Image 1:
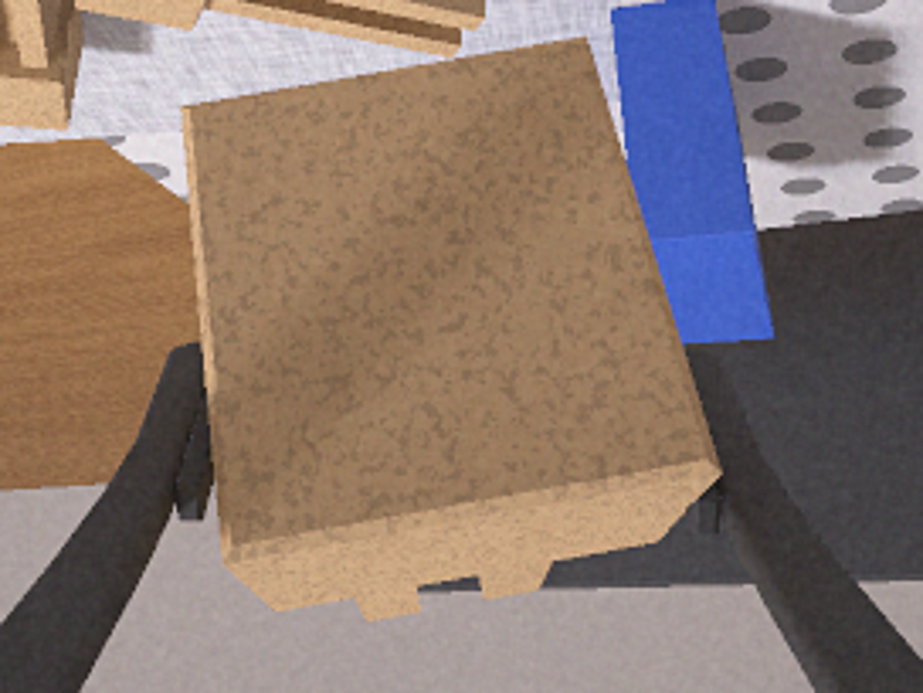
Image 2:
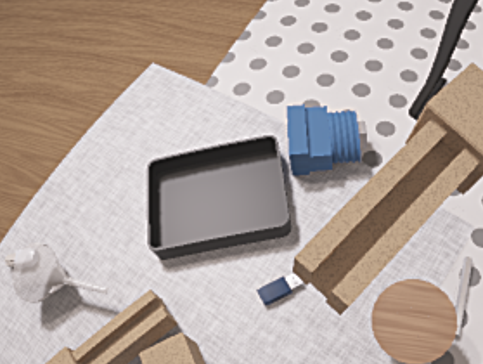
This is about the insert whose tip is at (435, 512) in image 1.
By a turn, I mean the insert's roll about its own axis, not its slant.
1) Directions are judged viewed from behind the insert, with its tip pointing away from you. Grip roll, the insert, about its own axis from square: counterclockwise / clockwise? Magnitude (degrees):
Counterclockwise, 11 degrees

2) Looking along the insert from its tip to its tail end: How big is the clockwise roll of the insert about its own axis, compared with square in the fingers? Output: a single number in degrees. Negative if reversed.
+11

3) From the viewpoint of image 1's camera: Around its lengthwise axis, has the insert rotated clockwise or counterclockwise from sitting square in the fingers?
Counterclockwise

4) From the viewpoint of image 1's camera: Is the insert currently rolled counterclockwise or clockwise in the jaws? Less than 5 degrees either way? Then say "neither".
Counterclockwise
